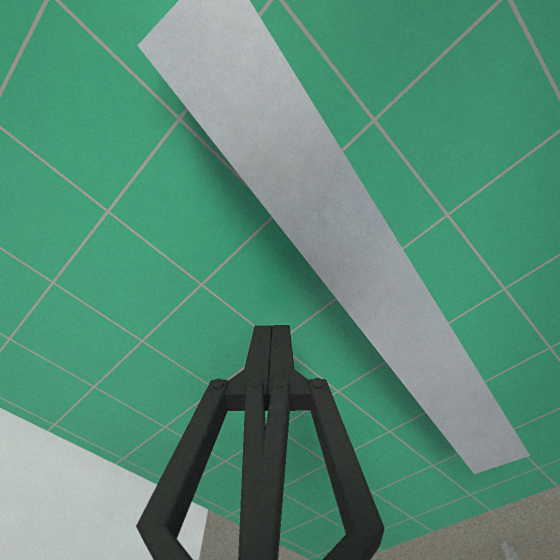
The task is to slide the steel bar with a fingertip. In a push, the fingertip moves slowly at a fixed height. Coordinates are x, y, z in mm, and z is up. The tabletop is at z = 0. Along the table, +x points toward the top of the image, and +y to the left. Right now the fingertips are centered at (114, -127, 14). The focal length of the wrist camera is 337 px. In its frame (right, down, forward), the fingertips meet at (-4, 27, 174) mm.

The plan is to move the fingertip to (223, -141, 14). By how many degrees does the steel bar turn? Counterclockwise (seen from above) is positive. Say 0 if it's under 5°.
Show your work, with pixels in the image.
The push goes from (272, 332) to (308, 90).
In the image, it goes mostly up.
The center of mass is at (390, 301).
The push's line passes left of the center of mass.
Pushing up, left of the center of mass, turns it clockwise.
Answer: -15

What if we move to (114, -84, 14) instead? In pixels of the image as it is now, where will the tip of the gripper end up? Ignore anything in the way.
(189, 331)

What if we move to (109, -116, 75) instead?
(237, 447)

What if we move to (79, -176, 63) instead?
(380, 465)

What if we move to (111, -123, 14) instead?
(266, 337)
